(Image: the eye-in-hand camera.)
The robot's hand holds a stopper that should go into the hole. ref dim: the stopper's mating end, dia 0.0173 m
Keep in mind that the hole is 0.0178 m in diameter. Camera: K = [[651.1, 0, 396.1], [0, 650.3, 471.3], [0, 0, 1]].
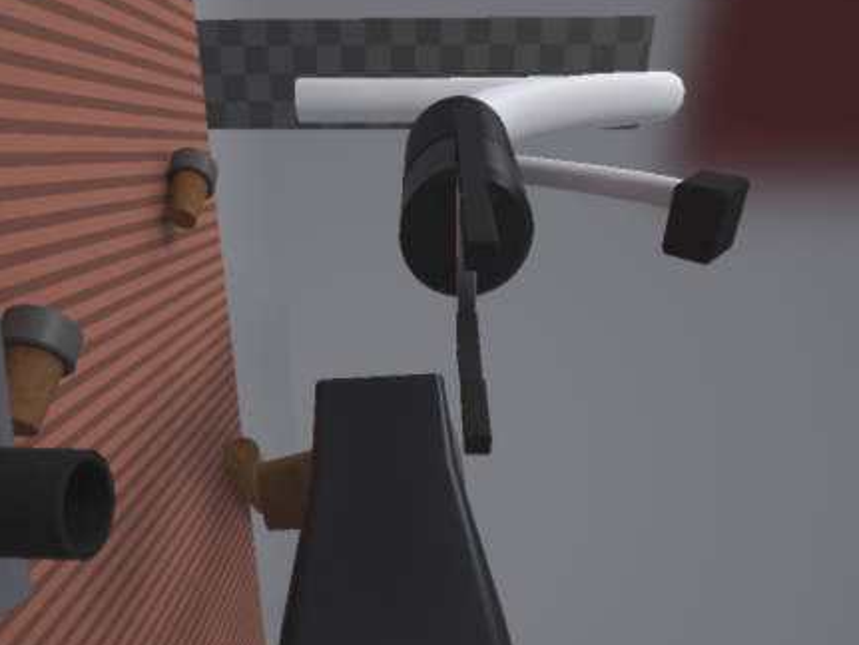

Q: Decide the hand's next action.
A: Tilt the stopper's rear end 11 deg down in the image and 6 deg towards the camera, pivoting on its tip. Move the stopper 2.4 mm down in the image and 1.9 mm towards the camera. Then push it straight in.
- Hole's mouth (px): (88, 504)
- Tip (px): (264, 497)
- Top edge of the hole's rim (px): (90, 459)
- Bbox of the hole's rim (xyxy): [63, 459, 110, 549]
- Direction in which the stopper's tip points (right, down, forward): [-0.99, 0.15, -0.07]
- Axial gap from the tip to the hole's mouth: 34.4 mm
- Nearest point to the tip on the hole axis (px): (261, 509)
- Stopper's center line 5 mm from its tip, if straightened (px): (289, 497)
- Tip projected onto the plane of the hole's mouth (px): (94, 492)
